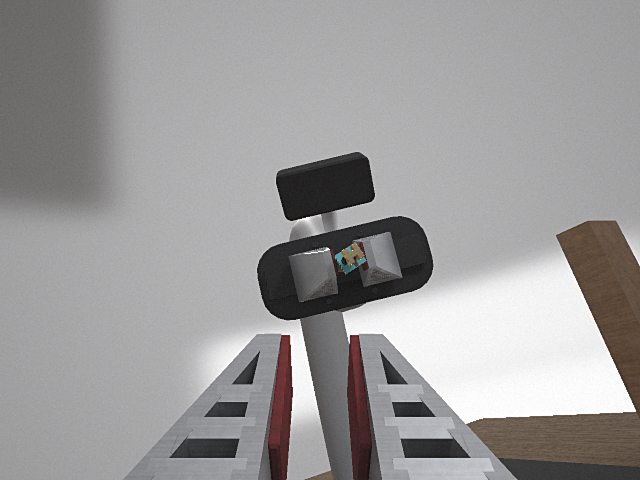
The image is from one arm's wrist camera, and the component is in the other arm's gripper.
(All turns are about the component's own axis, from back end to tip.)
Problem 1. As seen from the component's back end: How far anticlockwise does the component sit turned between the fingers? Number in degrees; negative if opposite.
-19.1
